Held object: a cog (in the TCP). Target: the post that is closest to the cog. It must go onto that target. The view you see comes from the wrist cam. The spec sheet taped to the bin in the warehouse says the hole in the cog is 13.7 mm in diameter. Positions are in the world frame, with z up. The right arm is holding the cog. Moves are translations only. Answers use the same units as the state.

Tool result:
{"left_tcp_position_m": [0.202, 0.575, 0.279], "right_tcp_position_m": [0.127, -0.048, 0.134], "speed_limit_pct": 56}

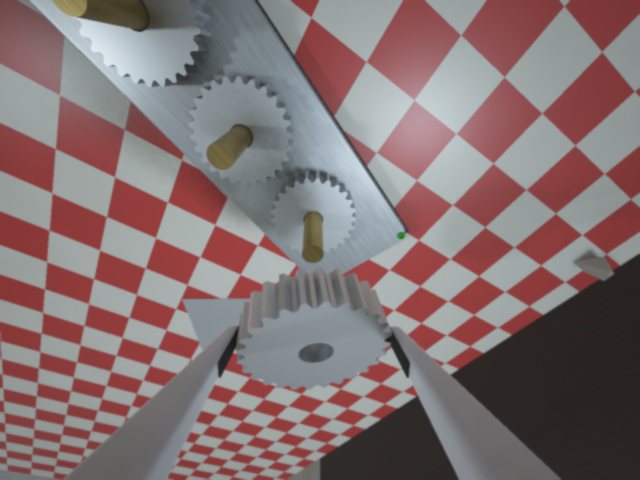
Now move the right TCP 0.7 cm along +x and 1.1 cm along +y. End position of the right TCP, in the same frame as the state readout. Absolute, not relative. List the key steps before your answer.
Now at [0.127, -0.048, 0.134]
Move by [0.007, 0.011, 0.000]
x: 0.127 + 0.007 = 0.134
y: -0.048 + 0.011 = -0.037
z: 0.134 + 0.000 = 0.134
=> [0.134, -0.037, 0.134]
